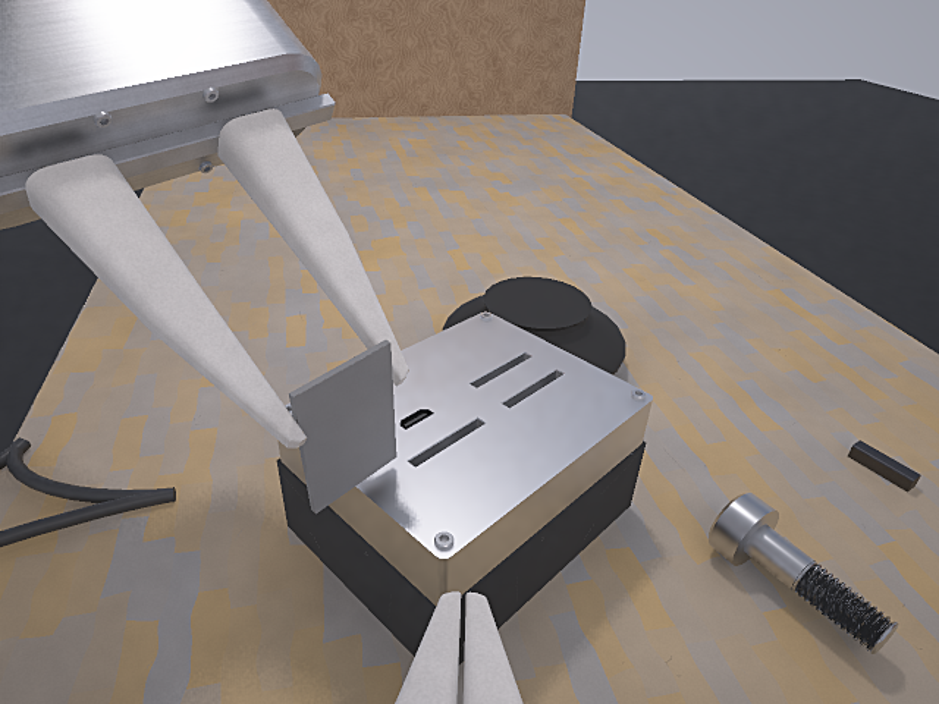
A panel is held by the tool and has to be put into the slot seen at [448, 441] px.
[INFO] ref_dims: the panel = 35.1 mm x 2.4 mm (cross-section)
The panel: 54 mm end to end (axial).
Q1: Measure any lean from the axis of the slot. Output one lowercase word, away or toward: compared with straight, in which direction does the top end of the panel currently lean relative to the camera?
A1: toward
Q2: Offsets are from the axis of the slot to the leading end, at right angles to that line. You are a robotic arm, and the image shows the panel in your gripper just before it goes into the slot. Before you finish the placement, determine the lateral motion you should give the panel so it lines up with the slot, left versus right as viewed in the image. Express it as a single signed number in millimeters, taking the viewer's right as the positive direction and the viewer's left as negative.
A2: +33.8 mm
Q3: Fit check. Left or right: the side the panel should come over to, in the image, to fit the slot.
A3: Right
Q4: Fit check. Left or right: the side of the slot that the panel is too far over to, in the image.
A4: Left
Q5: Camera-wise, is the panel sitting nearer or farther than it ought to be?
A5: nearer
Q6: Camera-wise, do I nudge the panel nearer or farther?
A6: farther
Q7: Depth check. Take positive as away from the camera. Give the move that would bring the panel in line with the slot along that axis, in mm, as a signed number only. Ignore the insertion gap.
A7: +23.3
